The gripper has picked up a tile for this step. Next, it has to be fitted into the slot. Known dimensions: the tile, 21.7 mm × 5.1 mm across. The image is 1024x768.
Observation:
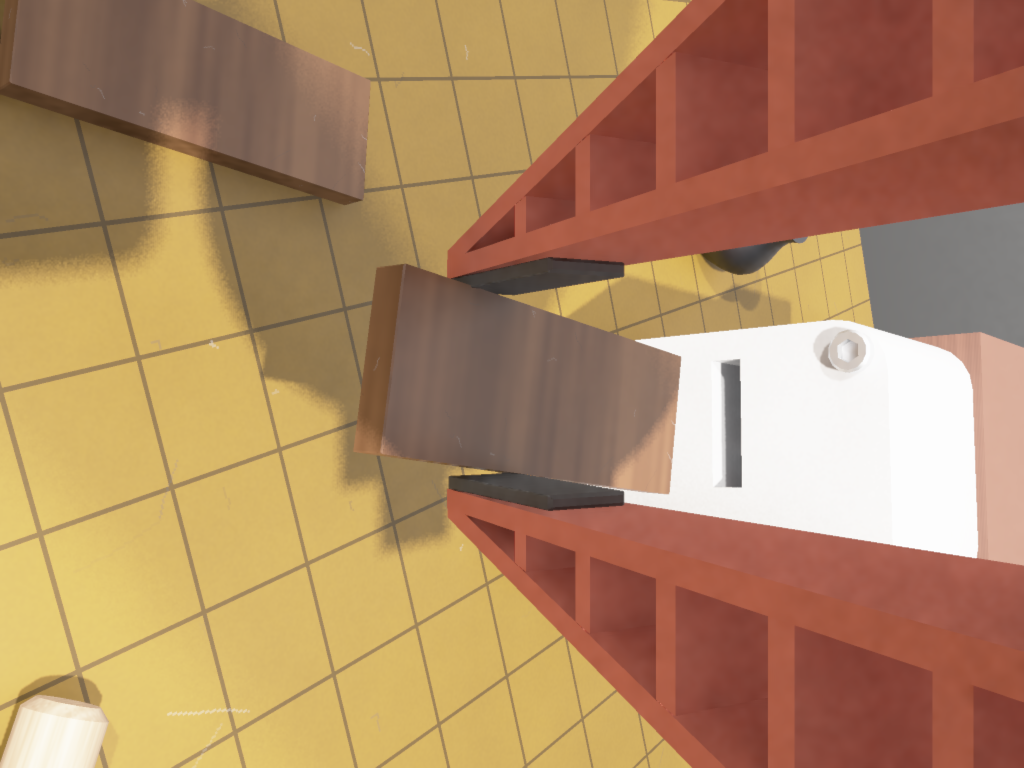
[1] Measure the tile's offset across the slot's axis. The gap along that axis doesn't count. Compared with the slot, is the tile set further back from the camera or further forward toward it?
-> Further forward

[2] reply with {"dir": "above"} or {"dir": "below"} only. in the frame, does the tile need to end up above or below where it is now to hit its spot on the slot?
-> {"dir": "above"}

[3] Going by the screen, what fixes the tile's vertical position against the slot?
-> Bring it higher

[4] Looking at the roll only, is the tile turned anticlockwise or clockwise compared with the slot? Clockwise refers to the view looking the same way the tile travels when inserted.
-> clockwise

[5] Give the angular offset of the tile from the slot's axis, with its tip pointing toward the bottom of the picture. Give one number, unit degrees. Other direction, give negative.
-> 5

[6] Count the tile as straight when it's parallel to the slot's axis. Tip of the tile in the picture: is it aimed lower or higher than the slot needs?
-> lower

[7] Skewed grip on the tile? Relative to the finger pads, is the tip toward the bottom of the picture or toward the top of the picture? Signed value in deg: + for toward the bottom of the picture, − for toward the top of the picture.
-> 9
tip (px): (662, 424)
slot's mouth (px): (726, 423)
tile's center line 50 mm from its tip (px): (434, 371)
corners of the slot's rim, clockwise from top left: (711, 360), (740, 358), (742, 487), (712, 487)
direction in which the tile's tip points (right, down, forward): [0.66, 0.16, 0.73]
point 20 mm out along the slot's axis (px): (663, 417)
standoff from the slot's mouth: 0.0215 m
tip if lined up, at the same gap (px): (658, 417)
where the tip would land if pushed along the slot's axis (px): (730, 430)
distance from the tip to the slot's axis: 0.0014 m
